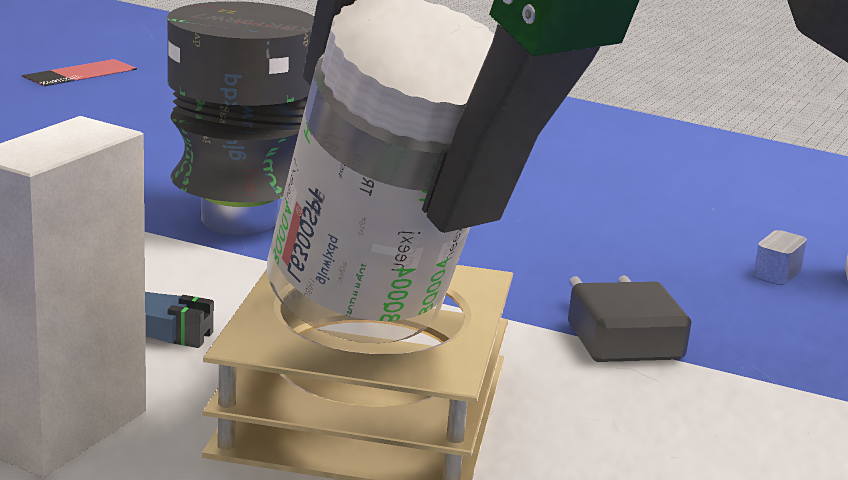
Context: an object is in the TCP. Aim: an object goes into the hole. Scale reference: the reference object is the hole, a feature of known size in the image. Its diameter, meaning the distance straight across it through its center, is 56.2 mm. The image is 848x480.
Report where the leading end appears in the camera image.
x=353, y=284

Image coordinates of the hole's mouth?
x=373, y=307

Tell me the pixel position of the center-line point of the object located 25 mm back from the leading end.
x=373, y=219

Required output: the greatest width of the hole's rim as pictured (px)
184

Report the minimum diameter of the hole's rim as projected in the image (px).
80

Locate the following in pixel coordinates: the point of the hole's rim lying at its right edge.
x=464, y=313

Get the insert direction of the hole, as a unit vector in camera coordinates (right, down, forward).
[-0.07, 0.92, 0.39]

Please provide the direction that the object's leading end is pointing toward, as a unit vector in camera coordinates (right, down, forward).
[-0.26, 0.76, 0.60]

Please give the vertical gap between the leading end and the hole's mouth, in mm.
11.6

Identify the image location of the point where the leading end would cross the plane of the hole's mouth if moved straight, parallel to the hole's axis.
x=351, y=320

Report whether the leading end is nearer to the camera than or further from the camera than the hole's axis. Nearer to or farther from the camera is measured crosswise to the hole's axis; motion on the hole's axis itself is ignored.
nearer

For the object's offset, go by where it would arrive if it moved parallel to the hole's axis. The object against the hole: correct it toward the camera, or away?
away

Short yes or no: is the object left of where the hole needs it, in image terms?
Yes

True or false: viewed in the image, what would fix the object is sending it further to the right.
True

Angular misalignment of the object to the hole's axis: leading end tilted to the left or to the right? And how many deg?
11° left

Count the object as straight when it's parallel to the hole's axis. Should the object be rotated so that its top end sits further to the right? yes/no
no

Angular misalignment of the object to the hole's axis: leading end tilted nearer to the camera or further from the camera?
further

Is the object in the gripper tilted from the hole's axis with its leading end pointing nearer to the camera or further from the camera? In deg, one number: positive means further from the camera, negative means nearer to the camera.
16
